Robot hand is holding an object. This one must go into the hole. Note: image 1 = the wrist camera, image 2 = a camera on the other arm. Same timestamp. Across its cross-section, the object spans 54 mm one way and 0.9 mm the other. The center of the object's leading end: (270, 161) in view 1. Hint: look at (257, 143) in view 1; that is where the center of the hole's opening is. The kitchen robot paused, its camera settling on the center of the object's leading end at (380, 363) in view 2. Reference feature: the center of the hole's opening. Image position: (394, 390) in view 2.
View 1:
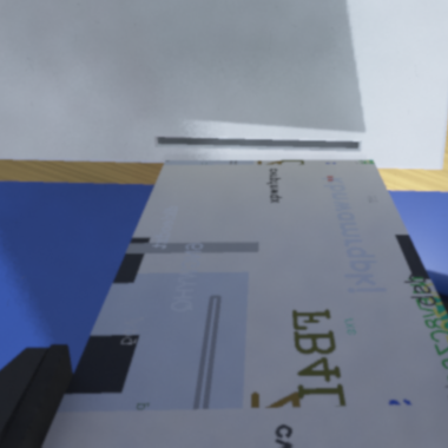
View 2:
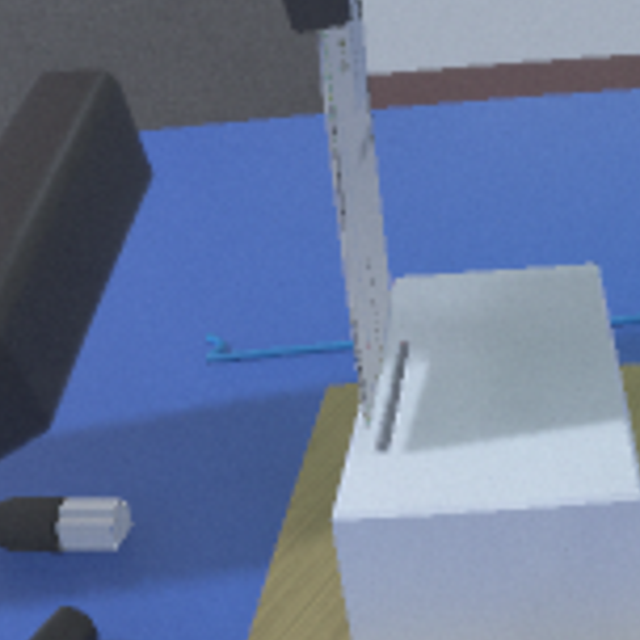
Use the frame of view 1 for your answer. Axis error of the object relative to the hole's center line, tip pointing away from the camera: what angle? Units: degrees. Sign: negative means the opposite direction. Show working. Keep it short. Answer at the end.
If it were straight, the object would be seen about 24° from end-on
It's seen about 23° from end-on
Its tail end leans 24 - 23 = 1° closer to the camera, so its tip points farther from the camera
Answer: 1
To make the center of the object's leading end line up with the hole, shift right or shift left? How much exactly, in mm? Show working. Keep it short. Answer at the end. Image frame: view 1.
Tip at (270, 161), hole at (257, 143)
Gap along the axis ≈ 7.7 mm
Pushed straight in, it lands at (271, 150)
Its miss has a component of 14.7 px right
Scale that way ≈ 3.66 px/mm
Offset = 14.7 / 3.66 = 4.0 mm
Answer: Left, 4.0 mm
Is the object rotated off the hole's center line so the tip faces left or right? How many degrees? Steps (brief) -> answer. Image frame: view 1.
Tip at (270, 161)
50 mm back along its center line: (272, 275)
If it were straight, that would be at (255, 276)
The difference has a component of 17.5 px right
At about 5.75 px/mm, that's 17.5 / 5.75 = 3.0 mm
Its tail end leans asin(3.0 / 50) = 3° that way, so its tip points left
Answer: Left, 3°
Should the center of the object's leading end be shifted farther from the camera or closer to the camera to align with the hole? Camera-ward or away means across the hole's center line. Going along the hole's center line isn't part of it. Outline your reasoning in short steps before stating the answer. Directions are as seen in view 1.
View 1: tip at (270, 161), hole at (257, 143)
View 2: tip at (380, 363), hole at (394, 390)
Let g be the gap along the axis, d the offset away from view 1's camera, and s the offset to the right in view 1
s ≈ 4.0 mm
In view 1 it looks 3.9 mm out along the axis: 0.38 g + 0.93 d - 0.03 s = 3.9
In view 2 it looks 5.7 mm out along the axis: 0.92 g + 0.11 d - 0.38 s = 5.7
Solving: g = 7.7 mm, d = 1.2 mm
Answer: Closer
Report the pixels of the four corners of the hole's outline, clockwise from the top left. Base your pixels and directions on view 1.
(157, 137), (358, 142), (357, 149), (158, 144)
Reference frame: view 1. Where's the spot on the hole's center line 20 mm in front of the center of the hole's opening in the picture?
(251, 174)
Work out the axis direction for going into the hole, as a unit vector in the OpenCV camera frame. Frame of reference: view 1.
[0.03, -0.29, 0.96]
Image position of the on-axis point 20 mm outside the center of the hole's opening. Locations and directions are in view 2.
(384, 298)
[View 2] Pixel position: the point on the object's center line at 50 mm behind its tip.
(351, 119)
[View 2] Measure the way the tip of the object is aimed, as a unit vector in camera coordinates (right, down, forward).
[0.04, 0.93, 0.37]
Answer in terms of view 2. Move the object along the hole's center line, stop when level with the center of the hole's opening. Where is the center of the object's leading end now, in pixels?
(384, 399)
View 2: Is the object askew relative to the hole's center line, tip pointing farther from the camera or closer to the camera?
Farther
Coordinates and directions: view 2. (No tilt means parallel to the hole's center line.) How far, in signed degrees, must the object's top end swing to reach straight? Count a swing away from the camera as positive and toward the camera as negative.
+4°
